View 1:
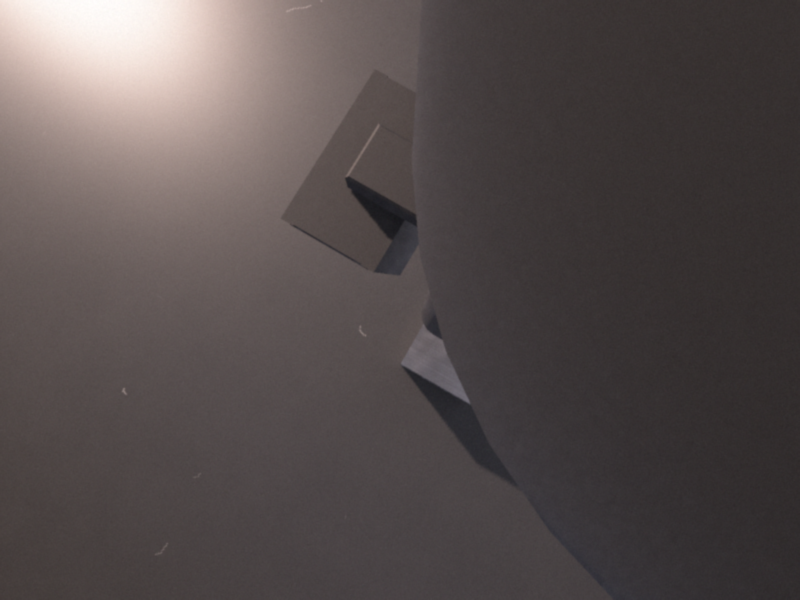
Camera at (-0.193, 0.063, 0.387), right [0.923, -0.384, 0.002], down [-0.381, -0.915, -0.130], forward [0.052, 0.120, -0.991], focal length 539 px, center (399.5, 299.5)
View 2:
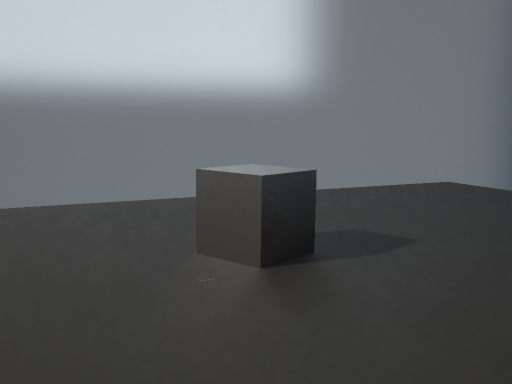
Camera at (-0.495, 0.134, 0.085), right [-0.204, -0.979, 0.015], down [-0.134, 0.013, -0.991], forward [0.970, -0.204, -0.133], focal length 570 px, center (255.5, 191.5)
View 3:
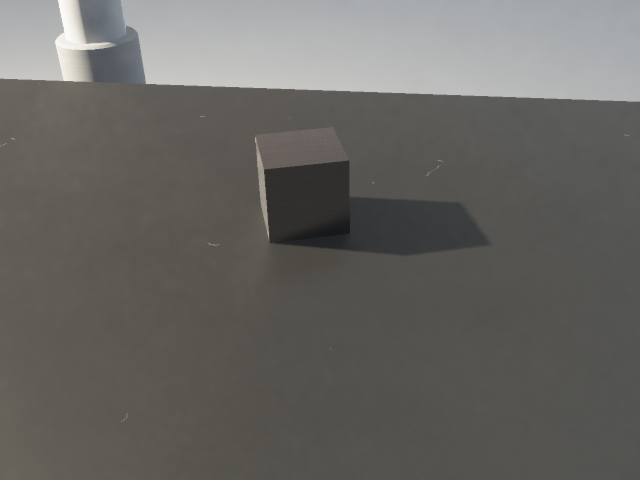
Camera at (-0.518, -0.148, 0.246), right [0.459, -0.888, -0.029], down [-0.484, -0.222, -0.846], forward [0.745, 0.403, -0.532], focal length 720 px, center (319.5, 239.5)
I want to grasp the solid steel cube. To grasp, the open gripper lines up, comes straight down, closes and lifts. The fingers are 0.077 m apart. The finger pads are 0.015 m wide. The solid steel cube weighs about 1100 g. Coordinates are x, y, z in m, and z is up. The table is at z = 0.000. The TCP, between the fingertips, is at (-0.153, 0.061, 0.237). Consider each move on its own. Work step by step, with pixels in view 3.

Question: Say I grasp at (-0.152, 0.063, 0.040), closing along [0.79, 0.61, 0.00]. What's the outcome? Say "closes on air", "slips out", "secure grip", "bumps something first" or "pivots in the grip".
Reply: Open fingertips: (292, 139) and (311, 191)
Their height above the table: 0.040 m
Way in: clear.
The fingers overlap it by 0.013 m from their tips.
Width at the pads: 0.052 m
Once gripped, the pads press on it head-on.
Weight: about 1100 g
Center of mass: (302, 183), 0.001 m horizontally from the middle of where it's gripped
The pads can hold that.
Answer: secure grip

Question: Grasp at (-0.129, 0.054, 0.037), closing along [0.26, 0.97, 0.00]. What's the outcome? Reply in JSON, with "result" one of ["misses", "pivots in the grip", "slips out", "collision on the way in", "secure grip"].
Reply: Open fingertips: (288, 140) and (374, 172)
Their height above the table: 0.037 m
Way in: clear.
The fingers overlap it by 0.015 m from their tips.
They meet a corner or a slope.
That's too steep for friction to hold.
Answer: {"result": "slips out"}

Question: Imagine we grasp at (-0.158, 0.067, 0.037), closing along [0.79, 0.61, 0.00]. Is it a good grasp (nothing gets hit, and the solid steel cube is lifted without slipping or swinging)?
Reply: Open fingertips: (282, 146) and (300, 198)
Their height above the table: 0.037 m
Way in: clear.
The fingers overlap it by 0.016 m from their tips.
Width at the pads: 0.052 m
Once gripped, the pads press on it head-on.
Weight: about 1100 g
Center of mass: (302, 183), 0.007 m horizontally from the middle of where it's gripped
The pads can hold that.
Answer: Yes.

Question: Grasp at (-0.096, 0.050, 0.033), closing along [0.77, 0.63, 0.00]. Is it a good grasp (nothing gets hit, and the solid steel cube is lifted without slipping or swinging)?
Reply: Open fingertips: (342, 122) and (370, 166)
Their height above the table: 0.033 m
Way in: clear.
Between the pads: nothing. They close 0.011 m to the side of it.
Answer: No
